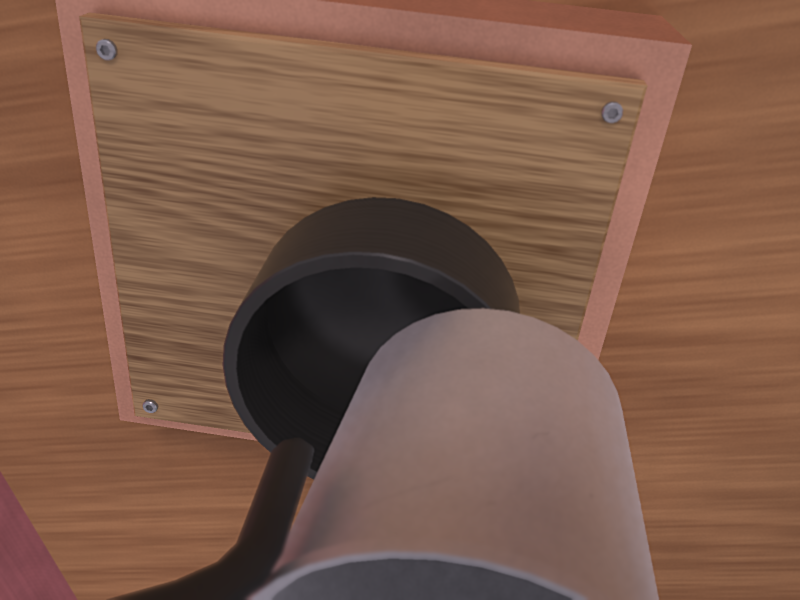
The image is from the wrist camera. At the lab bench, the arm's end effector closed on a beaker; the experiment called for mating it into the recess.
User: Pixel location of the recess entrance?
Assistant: (370, 388)
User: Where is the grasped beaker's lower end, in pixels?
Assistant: (486, 421)
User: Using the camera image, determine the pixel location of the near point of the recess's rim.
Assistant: (379, 269)
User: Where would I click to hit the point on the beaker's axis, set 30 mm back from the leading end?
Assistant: (470, 542)
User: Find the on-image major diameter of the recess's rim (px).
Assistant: 274 px
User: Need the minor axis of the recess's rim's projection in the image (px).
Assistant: 215 px
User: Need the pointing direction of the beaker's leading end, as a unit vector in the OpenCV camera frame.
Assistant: [0.19, -0.50, 0.84]
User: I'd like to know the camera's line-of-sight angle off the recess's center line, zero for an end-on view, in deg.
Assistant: 39.2°
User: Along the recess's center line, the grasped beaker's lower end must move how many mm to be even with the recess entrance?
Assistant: 8.2 mm
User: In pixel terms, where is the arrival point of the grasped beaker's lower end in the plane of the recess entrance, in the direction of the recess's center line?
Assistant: (486, 395)
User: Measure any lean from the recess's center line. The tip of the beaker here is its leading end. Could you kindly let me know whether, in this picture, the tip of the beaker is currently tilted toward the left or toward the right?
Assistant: The tip is tilted toward the right.
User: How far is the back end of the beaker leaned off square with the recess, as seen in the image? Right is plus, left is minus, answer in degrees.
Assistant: -4.2°
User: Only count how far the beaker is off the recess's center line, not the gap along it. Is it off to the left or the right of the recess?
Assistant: right
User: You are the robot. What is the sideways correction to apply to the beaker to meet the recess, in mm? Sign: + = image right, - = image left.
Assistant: -23.8 mm
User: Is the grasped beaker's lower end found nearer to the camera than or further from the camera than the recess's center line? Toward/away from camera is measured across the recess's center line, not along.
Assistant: nearer
